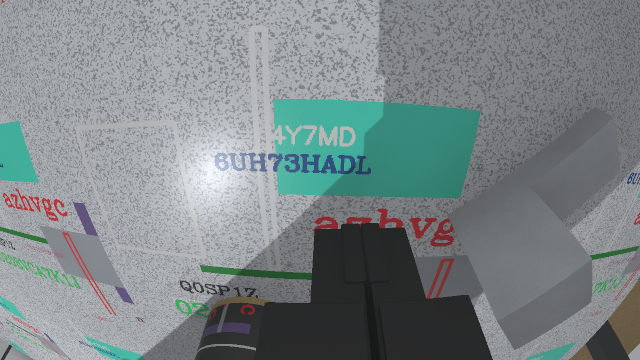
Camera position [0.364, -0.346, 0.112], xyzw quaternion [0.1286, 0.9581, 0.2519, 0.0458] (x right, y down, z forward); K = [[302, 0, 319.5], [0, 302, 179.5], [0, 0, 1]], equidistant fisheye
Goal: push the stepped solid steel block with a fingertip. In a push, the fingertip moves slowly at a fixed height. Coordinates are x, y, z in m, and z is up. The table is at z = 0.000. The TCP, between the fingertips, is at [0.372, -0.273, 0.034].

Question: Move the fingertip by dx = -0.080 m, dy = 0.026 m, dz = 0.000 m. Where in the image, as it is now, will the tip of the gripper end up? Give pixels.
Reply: [545, 245]

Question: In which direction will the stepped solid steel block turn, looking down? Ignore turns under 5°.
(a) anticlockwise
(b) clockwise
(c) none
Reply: a

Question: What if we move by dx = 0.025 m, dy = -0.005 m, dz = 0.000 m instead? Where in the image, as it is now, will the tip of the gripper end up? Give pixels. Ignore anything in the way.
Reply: [286, 252]
